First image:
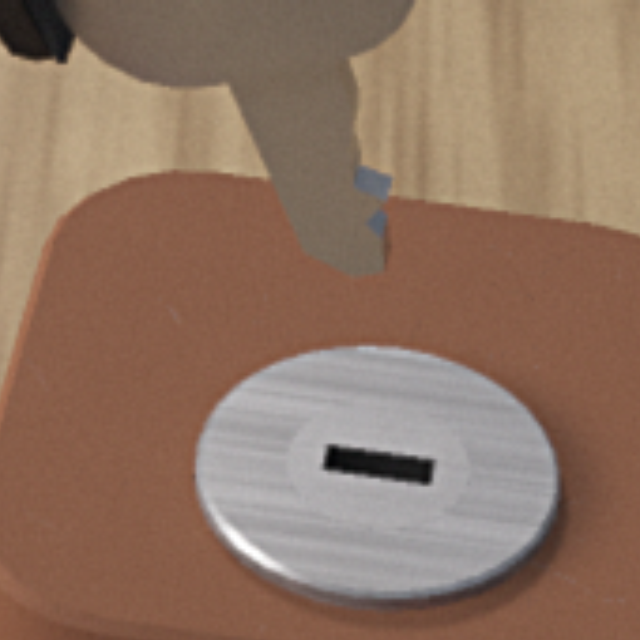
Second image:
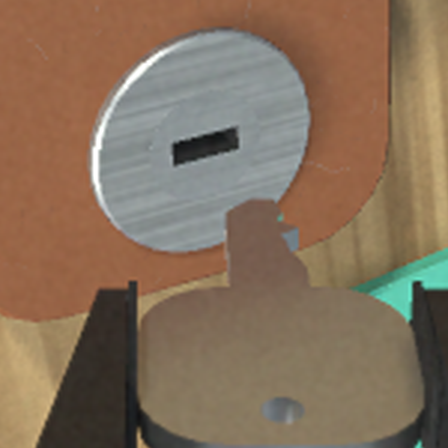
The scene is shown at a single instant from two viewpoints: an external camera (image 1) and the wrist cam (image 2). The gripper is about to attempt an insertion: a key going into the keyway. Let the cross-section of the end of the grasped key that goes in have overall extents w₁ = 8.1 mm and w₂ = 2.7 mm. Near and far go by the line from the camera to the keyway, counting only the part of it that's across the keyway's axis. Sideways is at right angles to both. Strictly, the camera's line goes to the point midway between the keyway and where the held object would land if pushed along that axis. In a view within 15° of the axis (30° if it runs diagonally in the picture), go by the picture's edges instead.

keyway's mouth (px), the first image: [378, 465]
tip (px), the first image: [372, 263]
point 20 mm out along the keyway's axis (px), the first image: [401, 262]
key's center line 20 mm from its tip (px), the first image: [275, 43]
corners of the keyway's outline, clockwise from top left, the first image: [326, 443], [436, 459], [431, 486], [321, 470]
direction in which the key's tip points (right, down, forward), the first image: [0.37, 0.65, 0.66]
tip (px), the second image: [261, 209]
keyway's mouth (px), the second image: [205, 146]
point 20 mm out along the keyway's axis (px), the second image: [286, 221]
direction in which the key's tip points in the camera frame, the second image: [0.00, -0.52, 0.85]
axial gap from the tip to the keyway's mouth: 18.4 mm
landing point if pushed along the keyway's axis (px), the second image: [188, 139]
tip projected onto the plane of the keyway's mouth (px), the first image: [353, 449]
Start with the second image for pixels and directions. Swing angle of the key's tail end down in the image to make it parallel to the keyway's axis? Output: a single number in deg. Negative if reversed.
-19
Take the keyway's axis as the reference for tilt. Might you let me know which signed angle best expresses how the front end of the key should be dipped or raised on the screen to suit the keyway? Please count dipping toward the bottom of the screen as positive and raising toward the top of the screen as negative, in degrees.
+19°
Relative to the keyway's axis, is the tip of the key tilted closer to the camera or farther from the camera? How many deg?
farther, 16°
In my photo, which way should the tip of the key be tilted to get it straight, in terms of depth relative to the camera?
Toward the camera
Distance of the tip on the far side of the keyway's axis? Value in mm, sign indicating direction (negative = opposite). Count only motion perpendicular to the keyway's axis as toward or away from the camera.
-2.4
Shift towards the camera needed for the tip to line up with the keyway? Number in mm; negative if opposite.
-2.4
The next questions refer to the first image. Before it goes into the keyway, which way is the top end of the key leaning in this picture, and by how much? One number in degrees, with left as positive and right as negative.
24°
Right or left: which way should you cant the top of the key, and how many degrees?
Right, 24 degrees
